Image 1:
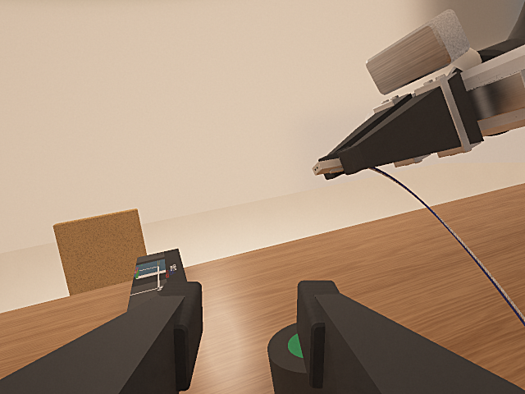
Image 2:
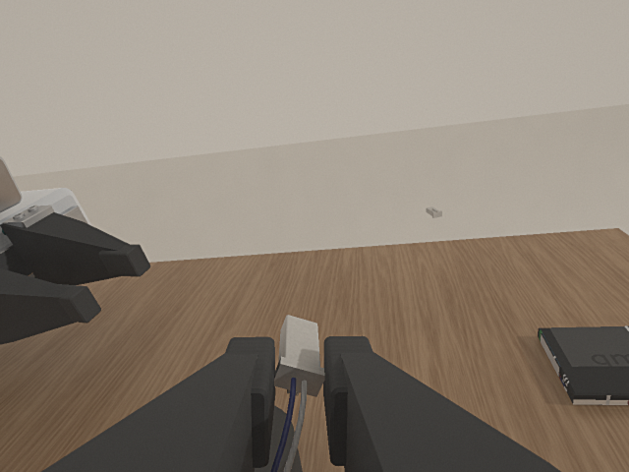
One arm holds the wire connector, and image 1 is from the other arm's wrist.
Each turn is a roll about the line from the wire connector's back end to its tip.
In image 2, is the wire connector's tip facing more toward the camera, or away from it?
away
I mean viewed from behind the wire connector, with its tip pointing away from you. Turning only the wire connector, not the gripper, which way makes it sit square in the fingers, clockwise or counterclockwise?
counterclockwise
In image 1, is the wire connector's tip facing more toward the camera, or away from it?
toward
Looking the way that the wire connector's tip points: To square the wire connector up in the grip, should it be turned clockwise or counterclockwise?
counterclockwise
